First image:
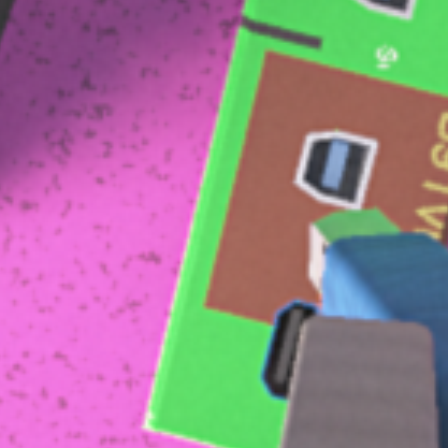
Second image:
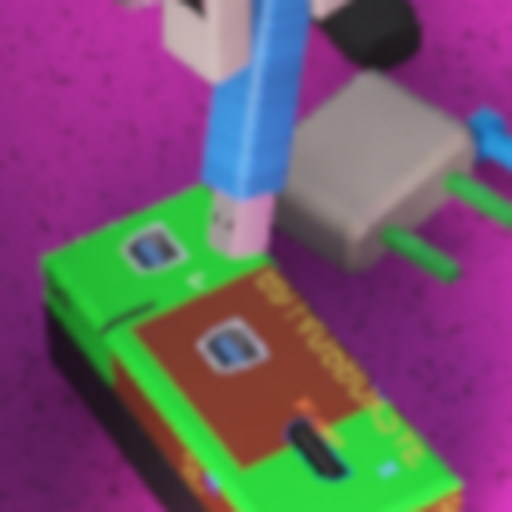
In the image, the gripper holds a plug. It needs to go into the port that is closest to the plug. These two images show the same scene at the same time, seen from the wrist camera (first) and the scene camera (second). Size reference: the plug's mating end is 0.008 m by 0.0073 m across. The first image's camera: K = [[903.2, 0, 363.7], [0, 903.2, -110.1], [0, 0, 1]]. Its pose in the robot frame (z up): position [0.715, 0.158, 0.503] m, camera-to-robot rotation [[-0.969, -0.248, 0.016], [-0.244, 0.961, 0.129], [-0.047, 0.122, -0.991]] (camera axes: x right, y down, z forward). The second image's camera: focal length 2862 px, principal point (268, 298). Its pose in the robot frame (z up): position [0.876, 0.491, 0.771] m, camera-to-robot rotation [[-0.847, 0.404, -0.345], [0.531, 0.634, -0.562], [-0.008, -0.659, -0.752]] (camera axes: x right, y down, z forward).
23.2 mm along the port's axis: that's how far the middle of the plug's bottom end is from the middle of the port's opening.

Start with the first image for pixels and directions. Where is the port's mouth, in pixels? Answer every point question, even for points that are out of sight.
(335, 167)
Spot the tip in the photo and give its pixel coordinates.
(342, 247)
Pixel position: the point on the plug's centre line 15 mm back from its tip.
(389, 301)
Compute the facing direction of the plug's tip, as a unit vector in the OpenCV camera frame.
[-0.31, 0.04, 0.95]
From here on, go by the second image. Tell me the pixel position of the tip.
(234, 247)
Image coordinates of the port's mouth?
(231, 347)
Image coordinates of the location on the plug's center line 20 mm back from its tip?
(249, 140)
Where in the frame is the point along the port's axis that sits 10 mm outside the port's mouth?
(230, 310)
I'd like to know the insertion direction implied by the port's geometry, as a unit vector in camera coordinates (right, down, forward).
[0.01, 0.66, 0.75]
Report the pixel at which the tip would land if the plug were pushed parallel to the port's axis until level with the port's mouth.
(236, 335)
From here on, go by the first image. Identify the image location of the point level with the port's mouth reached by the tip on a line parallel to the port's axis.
(354, 158)
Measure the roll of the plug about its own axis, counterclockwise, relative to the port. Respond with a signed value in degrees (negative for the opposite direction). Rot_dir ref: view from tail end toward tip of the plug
10
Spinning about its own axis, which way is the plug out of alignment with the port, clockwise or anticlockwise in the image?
It's out anticlockwise.
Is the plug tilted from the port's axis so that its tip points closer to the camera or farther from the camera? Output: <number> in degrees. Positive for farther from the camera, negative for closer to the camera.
13
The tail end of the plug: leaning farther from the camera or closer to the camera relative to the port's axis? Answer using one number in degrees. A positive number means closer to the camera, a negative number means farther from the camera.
13
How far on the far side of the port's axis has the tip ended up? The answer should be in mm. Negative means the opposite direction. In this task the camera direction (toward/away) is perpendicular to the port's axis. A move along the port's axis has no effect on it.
-1.7
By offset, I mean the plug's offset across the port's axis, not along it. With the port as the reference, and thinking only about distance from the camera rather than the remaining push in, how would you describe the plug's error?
Closer to the camera than the target
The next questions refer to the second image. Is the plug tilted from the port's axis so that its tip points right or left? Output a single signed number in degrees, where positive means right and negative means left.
-9
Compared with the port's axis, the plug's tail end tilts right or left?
Right
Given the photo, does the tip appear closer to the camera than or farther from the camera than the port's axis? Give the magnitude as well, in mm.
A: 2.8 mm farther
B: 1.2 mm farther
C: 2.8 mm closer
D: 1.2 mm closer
A
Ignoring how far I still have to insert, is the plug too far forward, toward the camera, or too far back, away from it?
It's too far back.
